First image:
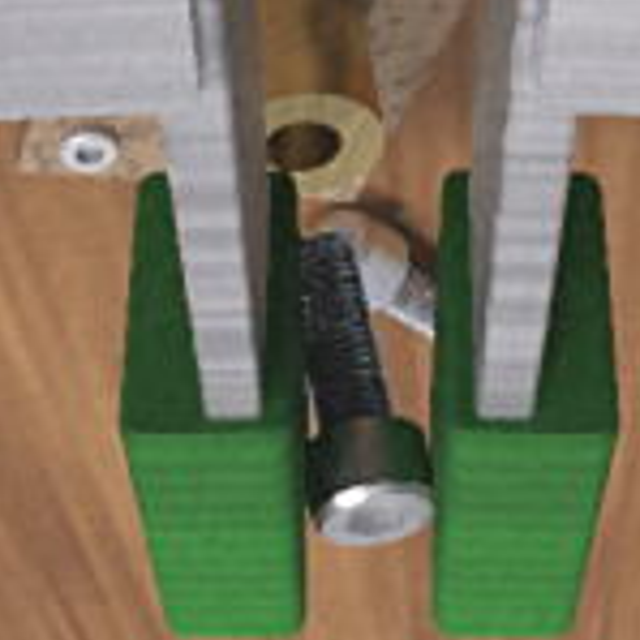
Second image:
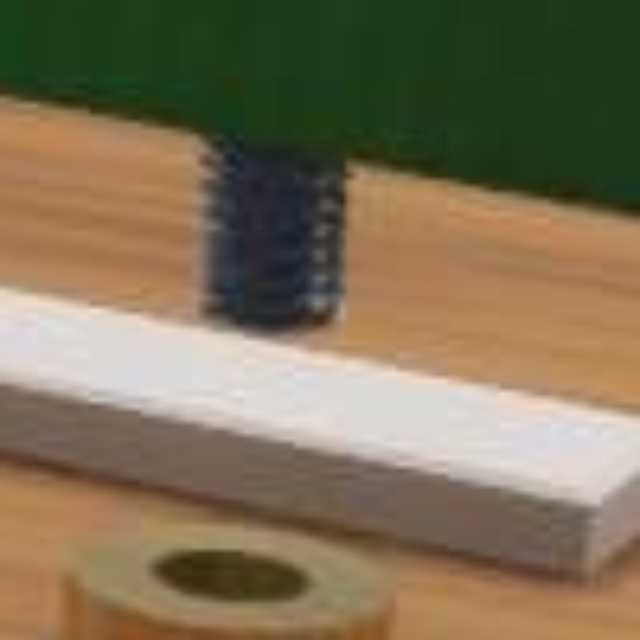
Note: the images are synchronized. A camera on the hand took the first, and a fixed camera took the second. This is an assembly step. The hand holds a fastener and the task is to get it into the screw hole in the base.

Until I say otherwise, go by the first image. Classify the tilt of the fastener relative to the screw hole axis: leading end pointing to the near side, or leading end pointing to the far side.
Near side

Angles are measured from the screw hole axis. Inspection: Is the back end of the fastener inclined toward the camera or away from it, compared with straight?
The back end is inclined 3° away from the camera.

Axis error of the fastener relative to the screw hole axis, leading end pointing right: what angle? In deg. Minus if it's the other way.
-4

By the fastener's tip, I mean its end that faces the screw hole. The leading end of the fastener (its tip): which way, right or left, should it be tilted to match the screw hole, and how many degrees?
Right, 4°

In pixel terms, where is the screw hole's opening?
[302, 146]

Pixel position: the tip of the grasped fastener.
[316, 251]

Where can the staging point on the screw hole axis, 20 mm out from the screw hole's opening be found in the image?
[329, 353]

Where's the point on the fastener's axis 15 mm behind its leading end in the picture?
[355, 418]

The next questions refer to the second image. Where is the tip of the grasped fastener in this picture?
[270, 314]

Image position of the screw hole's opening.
[231, 575]

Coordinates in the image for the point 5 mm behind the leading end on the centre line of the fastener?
[273, 193]

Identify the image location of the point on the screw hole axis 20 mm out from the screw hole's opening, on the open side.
[278, 87]

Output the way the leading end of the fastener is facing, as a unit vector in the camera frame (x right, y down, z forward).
[0.00, 0.94, 0.34]

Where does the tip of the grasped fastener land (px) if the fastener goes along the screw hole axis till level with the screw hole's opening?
[244, 578]

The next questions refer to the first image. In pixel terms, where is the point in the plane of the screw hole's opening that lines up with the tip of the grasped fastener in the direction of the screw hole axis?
[302, 142]

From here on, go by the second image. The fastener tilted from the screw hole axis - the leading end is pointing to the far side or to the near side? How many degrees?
4° to the far side
